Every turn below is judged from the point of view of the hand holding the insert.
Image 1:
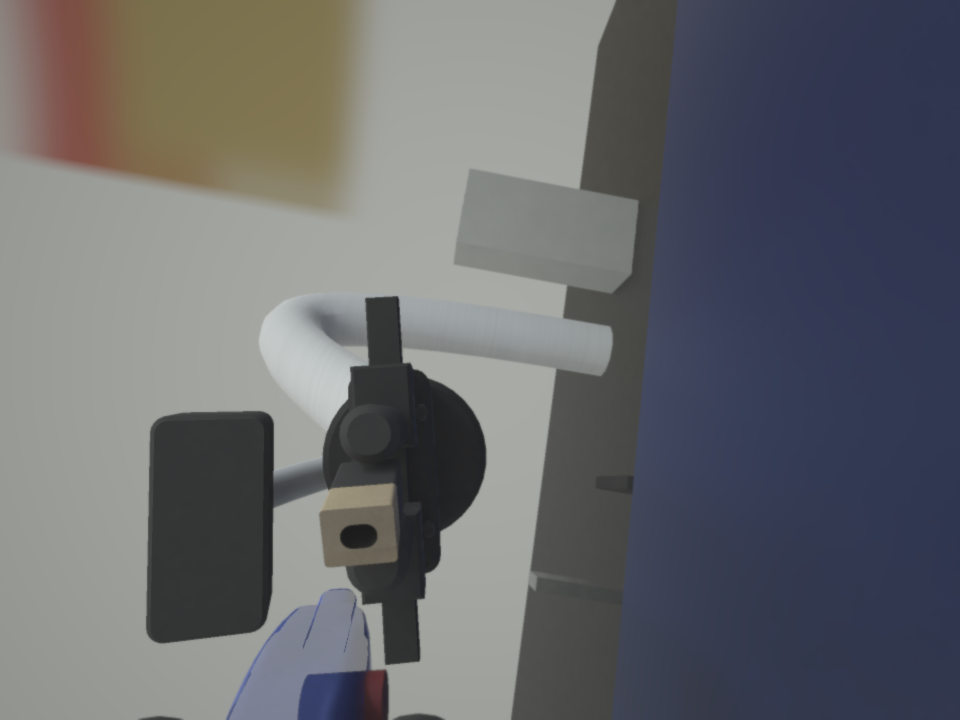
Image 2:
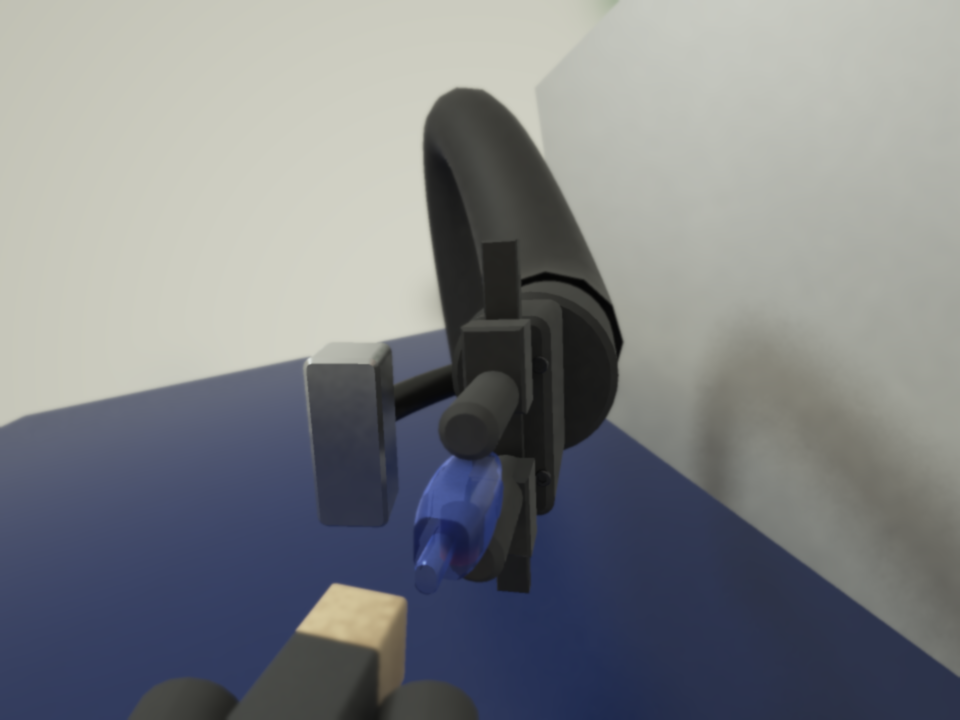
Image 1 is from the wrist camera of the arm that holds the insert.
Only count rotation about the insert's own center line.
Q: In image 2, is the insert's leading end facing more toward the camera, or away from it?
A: toward

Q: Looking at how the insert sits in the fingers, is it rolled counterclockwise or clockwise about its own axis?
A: counterclockwise
